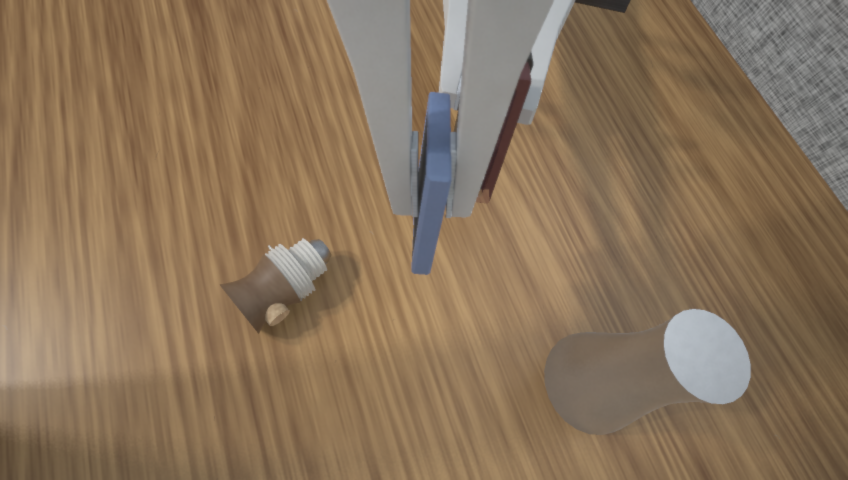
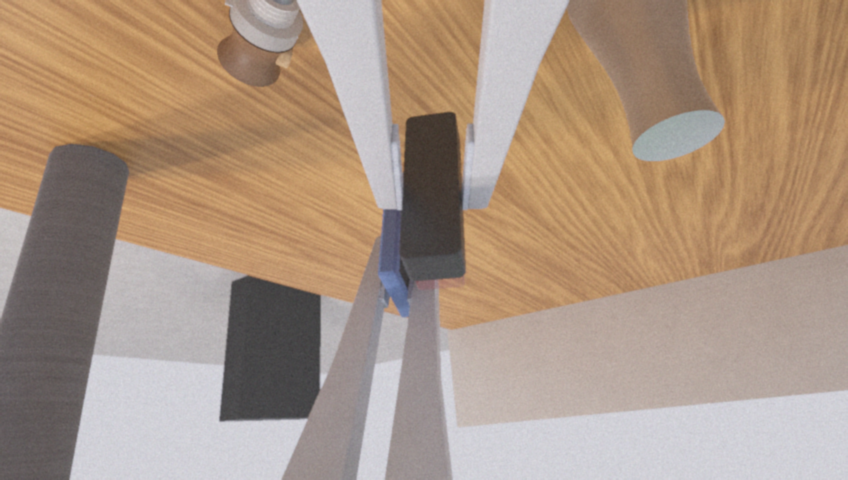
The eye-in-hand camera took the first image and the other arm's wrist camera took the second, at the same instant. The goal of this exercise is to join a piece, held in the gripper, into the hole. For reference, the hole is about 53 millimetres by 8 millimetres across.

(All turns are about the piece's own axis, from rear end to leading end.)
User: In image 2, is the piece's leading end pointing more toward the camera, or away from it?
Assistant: toward
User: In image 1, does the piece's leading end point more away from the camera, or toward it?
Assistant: away
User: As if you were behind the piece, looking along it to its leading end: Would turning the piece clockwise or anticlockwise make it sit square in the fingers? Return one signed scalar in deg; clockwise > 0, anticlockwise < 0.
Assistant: -6
